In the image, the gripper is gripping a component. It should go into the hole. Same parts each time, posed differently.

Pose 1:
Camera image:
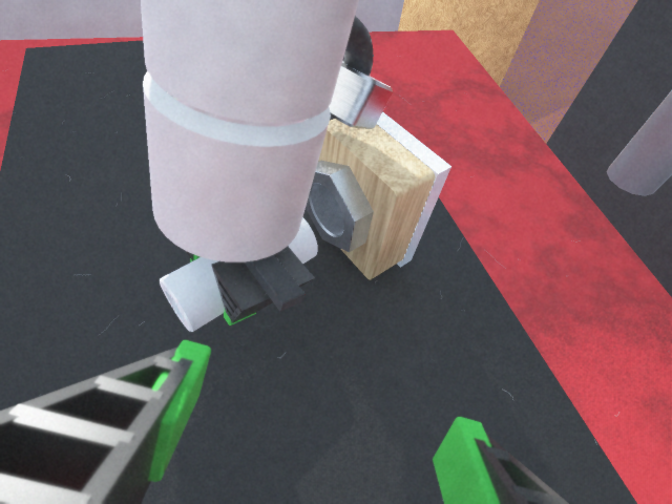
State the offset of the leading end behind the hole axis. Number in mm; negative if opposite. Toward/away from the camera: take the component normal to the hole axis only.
0

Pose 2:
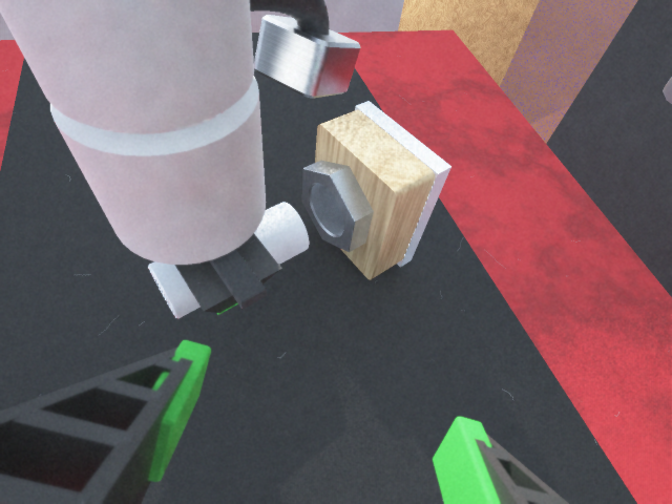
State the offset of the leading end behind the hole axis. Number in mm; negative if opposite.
0

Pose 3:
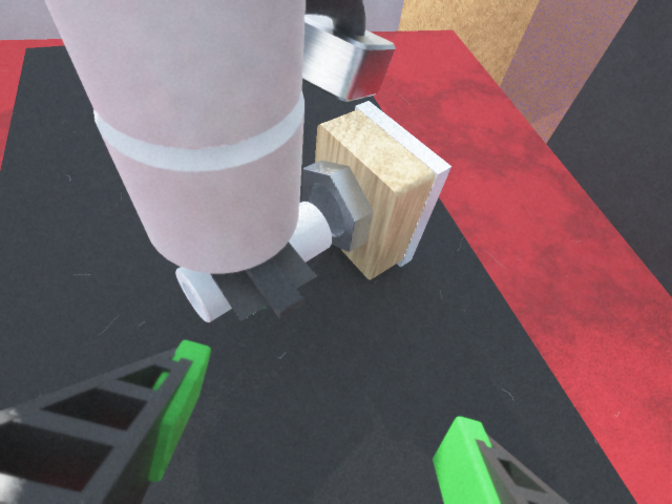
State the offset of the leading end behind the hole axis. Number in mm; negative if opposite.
-4

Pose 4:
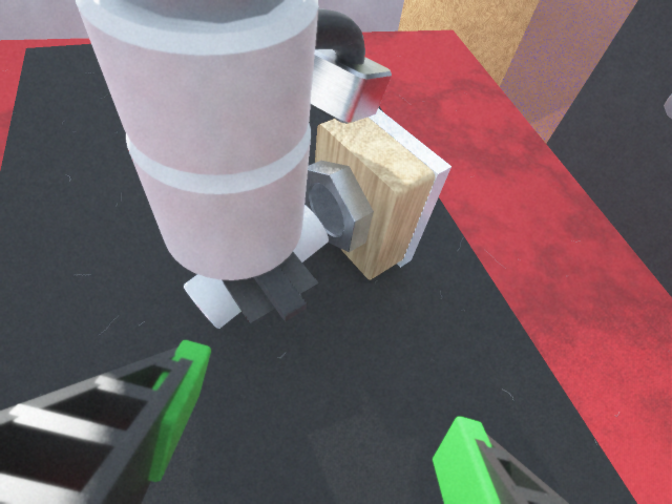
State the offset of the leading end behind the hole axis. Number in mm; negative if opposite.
+1
